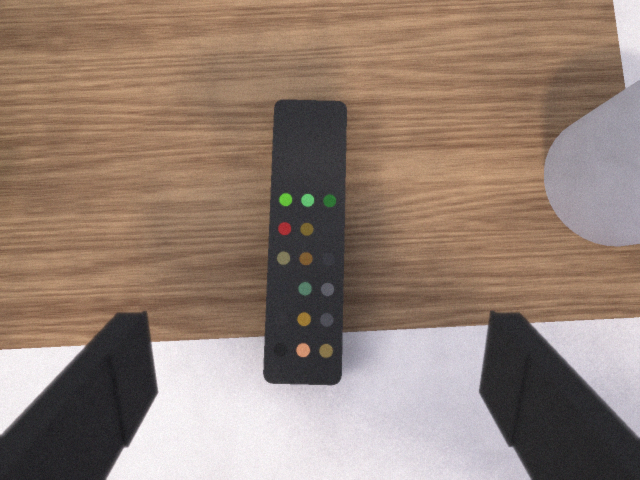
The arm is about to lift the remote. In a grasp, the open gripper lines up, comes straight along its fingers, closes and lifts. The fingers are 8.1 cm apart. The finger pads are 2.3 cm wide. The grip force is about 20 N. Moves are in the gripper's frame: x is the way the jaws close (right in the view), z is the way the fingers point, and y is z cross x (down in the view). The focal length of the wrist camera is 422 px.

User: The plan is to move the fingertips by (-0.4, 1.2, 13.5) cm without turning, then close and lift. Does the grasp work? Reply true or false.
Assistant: true

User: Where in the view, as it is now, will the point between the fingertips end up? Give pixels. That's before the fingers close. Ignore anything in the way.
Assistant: (312, 234)

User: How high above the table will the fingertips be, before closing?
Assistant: 1.0 cm

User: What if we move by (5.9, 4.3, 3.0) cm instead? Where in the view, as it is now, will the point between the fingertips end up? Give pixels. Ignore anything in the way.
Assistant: (489, 412)

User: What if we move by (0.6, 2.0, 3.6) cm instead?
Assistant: (335, 343)

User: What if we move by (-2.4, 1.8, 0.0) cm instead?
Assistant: (227, 412)

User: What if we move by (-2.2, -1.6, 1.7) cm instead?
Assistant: (238, 266)

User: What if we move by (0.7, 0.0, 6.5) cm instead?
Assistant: (337, 258)

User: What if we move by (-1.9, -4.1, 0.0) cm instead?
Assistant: (228, 189)

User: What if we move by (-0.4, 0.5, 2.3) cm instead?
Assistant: (304, 324)
